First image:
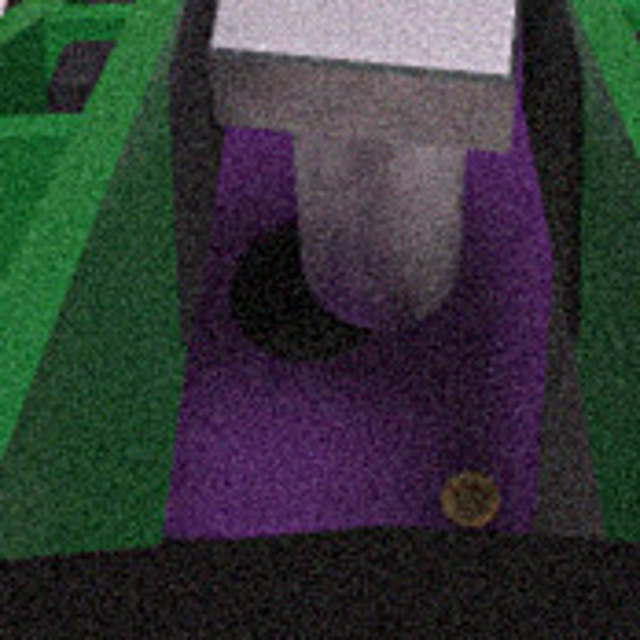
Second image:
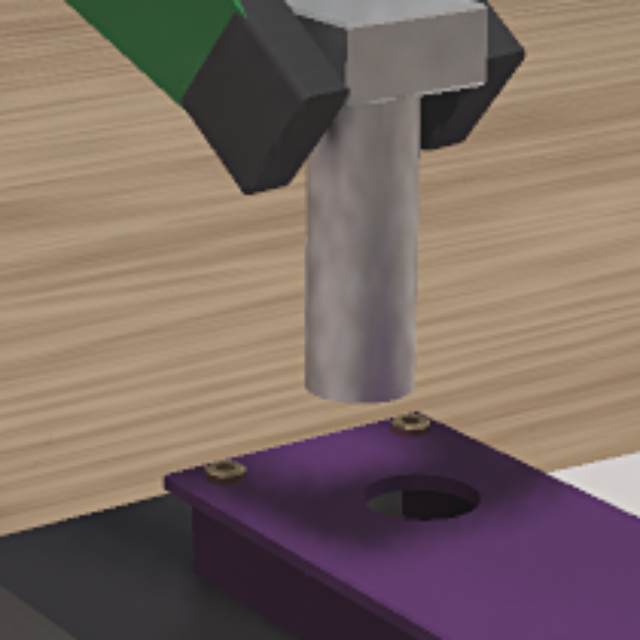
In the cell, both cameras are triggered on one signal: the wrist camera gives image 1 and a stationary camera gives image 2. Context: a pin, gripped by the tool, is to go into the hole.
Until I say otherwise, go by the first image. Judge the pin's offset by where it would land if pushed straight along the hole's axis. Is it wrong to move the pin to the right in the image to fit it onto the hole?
Yes

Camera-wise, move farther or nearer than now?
Farther

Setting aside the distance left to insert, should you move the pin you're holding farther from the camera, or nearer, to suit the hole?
Farther
